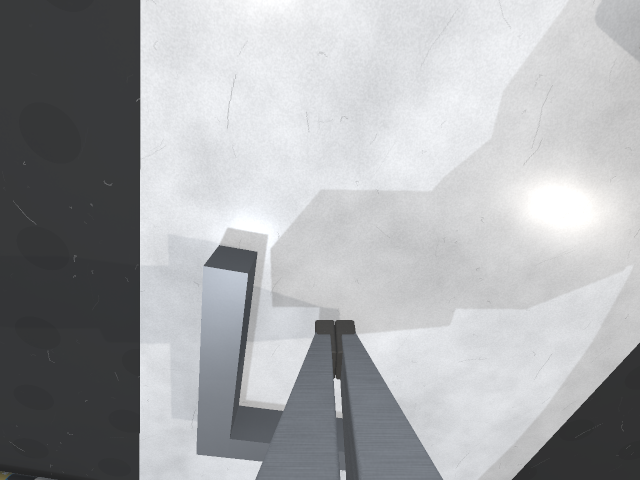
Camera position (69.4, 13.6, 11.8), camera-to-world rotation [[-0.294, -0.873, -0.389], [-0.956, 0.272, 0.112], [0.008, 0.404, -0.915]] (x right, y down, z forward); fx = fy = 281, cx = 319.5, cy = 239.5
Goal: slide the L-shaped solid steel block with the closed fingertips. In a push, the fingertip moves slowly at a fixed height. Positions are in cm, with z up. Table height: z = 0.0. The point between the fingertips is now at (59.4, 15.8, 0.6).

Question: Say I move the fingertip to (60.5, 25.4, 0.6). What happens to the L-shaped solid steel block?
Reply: It slides, and turns counterclockwise by about 40° (seen from above).
